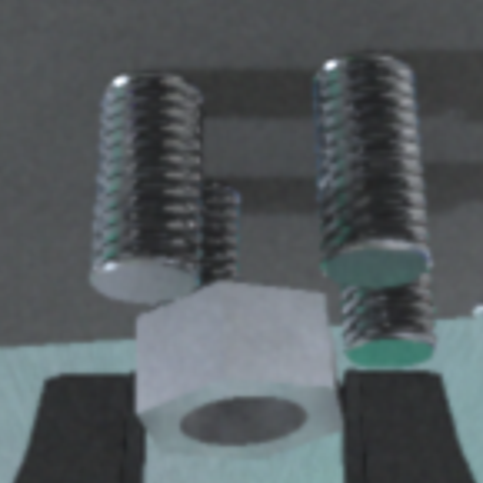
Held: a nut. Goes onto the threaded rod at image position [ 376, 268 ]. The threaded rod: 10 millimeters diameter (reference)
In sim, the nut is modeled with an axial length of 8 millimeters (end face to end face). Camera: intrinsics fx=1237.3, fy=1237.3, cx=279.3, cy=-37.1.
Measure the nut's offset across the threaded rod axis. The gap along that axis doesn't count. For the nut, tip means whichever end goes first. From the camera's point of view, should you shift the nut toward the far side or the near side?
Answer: The near side

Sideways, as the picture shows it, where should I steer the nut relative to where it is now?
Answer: Further right

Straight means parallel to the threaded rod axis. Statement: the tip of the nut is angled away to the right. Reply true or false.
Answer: false

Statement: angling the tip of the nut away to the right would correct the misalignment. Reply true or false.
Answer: true

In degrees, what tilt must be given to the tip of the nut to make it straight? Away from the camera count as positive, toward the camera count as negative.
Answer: -5°

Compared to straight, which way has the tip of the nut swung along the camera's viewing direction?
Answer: Away from the camera
